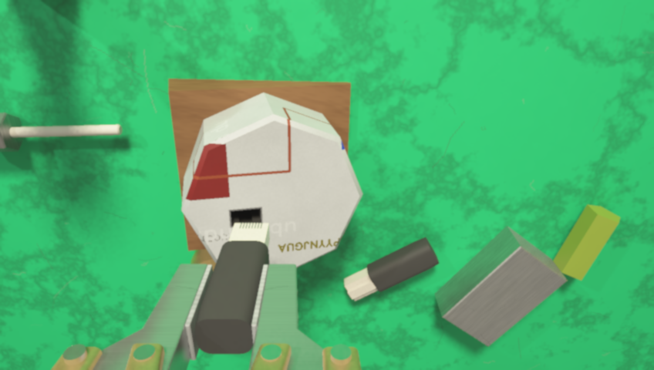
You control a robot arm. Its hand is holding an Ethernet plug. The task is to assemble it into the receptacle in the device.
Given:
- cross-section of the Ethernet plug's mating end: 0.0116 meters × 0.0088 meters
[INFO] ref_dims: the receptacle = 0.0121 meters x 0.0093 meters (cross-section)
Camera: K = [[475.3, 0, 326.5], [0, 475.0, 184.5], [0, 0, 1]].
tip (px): (252, 230)
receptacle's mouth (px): (246, 217)
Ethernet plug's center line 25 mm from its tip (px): (240, 275)
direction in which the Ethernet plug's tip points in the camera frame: [0.00, -0.44, 0.90]
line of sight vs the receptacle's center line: 29°
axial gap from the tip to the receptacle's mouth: 27.7 mm
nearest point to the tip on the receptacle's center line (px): (252, 255)
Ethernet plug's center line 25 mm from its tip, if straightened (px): (260, 273)
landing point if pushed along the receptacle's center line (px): (245, 195)
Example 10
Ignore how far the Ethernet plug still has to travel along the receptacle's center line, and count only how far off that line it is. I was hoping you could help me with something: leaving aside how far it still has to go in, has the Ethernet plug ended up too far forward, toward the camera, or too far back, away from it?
forward
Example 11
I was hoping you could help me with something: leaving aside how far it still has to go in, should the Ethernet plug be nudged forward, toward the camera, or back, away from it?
back
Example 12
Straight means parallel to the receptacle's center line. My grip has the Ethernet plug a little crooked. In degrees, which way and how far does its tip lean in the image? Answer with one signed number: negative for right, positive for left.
-13°
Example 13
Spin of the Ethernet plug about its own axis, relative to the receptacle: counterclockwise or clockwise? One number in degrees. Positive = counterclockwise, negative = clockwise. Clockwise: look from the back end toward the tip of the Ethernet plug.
+1
